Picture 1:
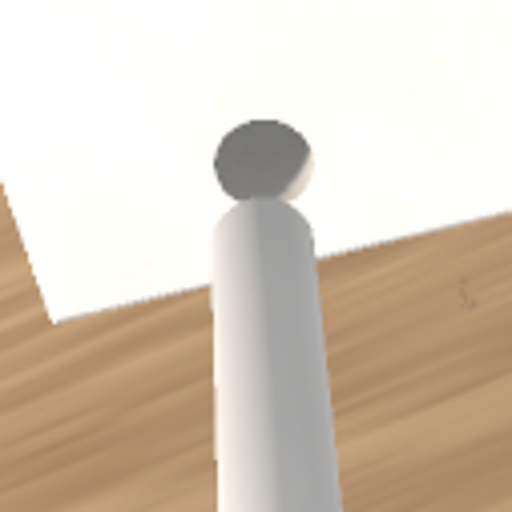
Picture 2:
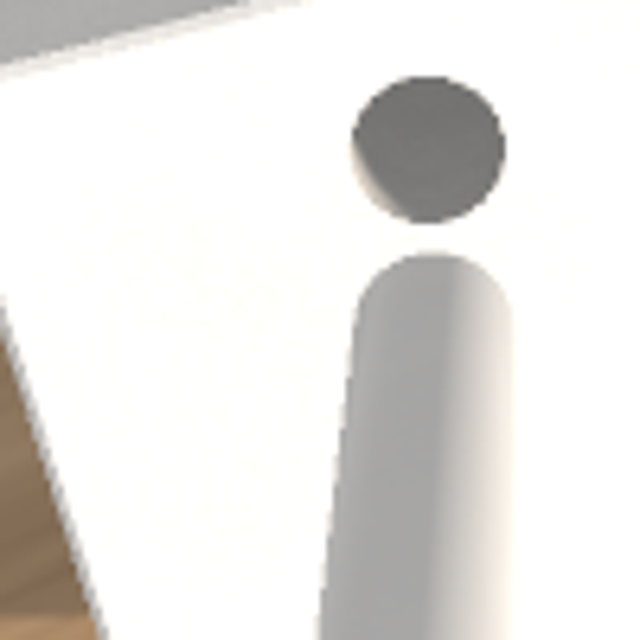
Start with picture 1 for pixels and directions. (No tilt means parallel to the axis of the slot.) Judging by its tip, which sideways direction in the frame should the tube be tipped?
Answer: Right
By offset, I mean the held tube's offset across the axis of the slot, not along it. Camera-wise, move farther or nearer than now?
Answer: Farther
